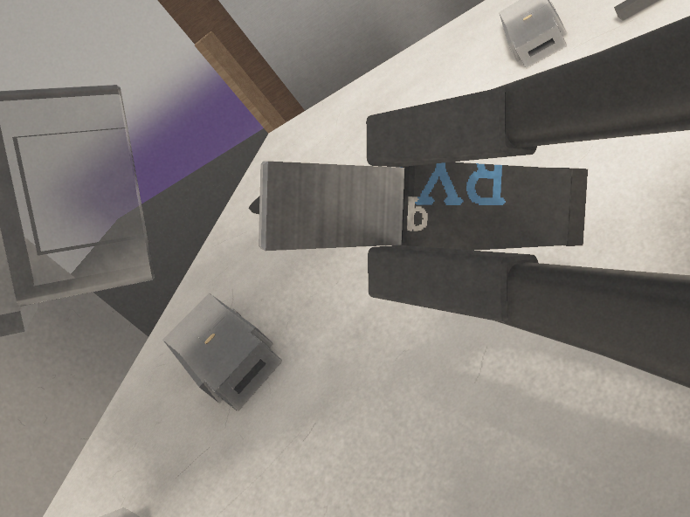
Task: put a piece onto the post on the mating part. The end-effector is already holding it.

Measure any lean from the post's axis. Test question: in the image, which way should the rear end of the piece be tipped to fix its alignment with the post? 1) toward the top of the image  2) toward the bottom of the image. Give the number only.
1
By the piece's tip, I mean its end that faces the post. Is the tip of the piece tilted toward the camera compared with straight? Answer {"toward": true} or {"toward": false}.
{"toward": true}
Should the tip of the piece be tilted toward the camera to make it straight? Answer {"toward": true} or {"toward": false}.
{"toward": false}
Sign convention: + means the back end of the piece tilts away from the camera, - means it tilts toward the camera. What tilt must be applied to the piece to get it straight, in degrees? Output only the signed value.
-6
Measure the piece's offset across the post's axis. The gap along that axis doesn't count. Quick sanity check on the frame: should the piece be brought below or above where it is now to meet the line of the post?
Below
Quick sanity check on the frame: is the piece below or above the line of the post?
Above
